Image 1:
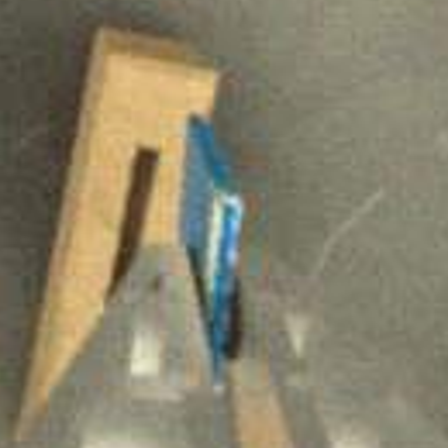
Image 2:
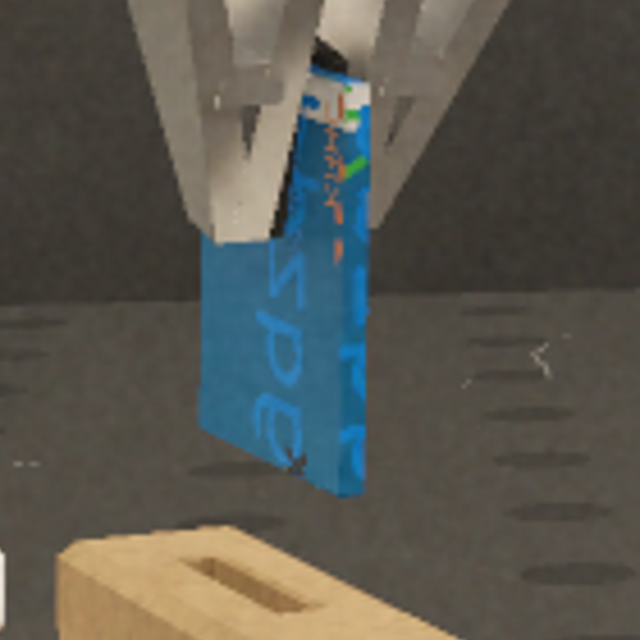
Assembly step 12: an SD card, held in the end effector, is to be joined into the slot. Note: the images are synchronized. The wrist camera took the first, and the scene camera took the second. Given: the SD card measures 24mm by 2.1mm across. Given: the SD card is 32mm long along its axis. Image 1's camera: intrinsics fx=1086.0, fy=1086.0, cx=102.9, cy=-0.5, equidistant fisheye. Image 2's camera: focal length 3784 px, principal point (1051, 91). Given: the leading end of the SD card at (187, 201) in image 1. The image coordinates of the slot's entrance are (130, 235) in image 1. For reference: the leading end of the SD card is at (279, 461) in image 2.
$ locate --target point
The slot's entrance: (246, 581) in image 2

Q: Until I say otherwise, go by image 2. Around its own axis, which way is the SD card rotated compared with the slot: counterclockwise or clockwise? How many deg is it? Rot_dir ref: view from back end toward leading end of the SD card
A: 8° counterclockwise

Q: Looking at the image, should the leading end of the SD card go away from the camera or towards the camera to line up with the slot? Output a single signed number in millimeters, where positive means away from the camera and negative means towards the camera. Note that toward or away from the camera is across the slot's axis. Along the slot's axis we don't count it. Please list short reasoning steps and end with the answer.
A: Image 2: leading end at (279, 461), slot at (246, 581)
Image 1: leading end at (187, 201), slot at (130, 235)
Let g be the gap along the axis, d the offset away from image 2's camera, and s the offset to the right in image 2
s ≈ 2.7 mm
In image 2 it looks 9.2 mm out along the axis: 0.98 g + 0.19 d = 9.2
In image 1 it looks -2.4 mm out along the axis: 0.3 g - 0.7 d + 0.65 s = -2.4
Solving: g = 7.6 mm, d = 9.2 mm
So: -9.2

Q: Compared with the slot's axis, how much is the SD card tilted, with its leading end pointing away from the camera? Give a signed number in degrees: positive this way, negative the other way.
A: 6
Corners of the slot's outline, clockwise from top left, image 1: (137, 146), (160, 150), (124, 320), (101, 316)
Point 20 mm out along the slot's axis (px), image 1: (142, 282)
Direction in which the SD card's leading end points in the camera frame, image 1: [-0.03, -0.17, 0.98]
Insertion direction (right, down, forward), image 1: [-0.05, -0.08, 1.00]
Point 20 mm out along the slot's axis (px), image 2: (241, 321)
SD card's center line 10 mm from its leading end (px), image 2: (280, 338)
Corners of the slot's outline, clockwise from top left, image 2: (175, 556), (215, 552), (322, 608), (280, 612)
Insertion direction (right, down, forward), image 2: [0.00, 1.00, 0.07]
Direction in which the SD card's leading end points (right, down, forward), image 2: [-0.05, 0.99, 0.16]
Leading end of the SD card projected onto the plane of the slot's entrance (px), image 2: (280, 557)
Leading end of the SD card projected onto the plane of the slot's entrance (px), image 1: (180, 187)

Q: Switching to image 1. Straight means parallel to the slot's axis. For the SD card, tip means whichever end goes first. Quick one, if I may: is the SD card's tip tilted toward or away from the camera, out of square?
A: Toward

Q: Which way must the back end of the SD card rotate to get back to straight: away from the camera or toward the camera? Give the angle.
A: Toward the camera, 5°

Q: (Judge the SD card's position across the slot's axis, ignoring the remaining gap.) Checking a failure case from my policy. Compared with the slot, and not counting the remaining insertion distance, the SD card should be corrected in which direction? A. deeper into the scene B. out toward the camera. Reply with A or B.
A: A

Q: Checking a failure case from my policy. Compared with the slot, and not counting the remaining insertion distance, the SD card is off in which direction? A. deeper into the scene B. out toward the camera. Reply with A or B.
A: B
